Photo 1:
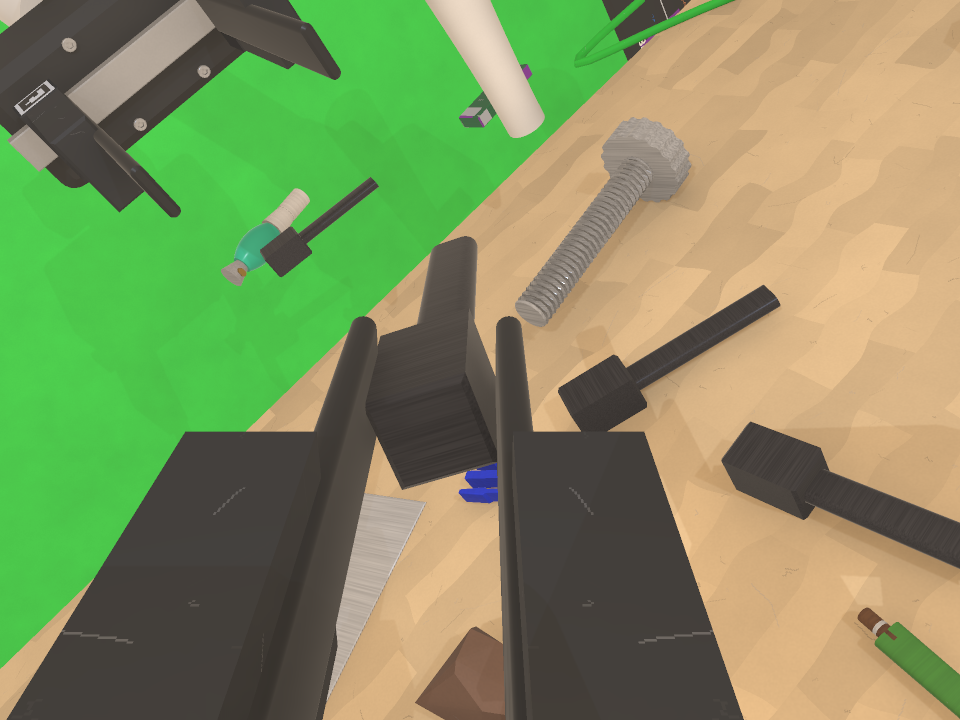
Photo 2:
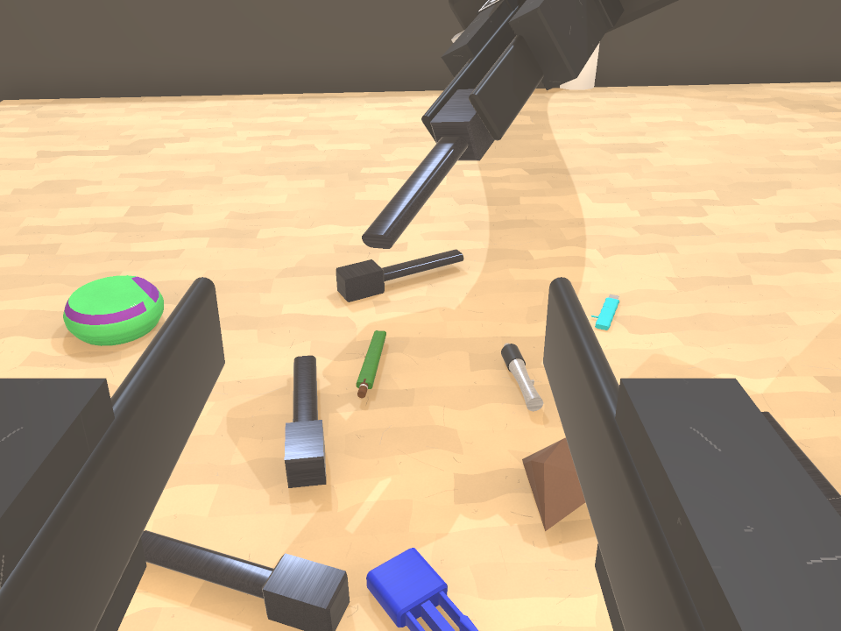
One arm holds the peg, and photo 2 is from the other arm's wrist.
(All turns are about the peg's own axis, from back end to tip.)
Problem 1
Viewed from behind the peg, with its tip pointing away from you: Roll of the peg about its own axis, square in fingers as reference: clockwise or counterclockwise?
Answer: Counterclockwise
